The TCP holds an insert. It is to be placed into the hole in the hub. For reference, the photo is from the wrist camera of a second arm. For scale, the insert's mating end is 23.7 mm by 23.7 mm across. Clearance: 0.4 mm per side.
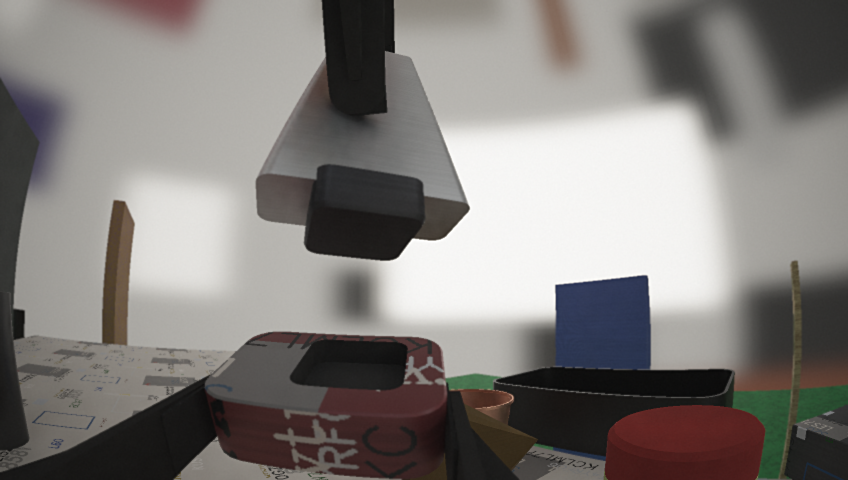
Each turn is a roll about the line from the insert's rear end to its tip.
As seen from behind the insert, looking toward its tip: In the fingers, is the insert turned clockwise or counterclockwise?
Counterclockwise
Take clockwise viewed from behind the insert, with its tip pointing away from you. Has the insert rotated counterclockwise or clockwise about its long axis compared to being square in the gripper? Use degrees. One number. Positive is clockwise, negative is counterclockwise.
-22
